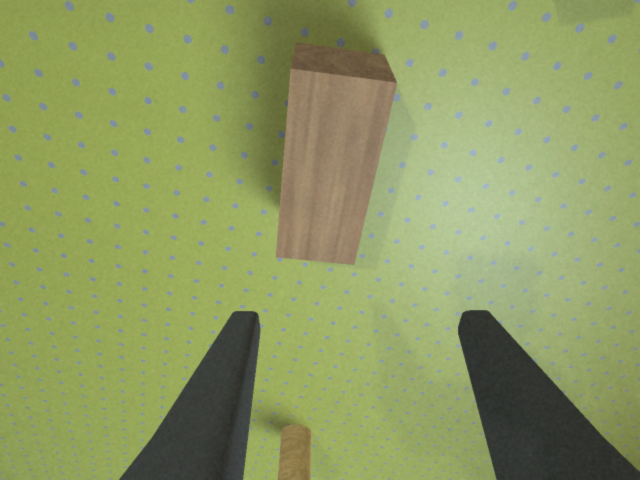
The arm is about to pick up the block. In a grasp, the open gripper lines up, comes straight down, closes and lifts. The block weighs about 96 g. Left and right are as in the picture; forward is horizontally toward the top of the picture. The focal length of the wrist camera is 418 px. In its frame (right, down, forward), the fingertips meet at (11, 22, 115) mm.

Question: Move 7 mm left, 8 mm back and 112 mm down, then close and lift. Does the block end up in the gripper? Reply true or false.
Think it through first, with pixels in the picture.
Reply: Open fingertips: (272, 160) and (383, 159)
Their height above the table: 17 mm
Way in: clear.
The fingers overlap it by 24 mm from their tips.
Width at the pads: 42 mm
Once gripped, the pads press on it about 5° from head-on.
Weight: about 96 g
Center of mass: (327, 161), 1 mm horizontally from the middle of where it's gripped
The pads can hold that.
Answer: true
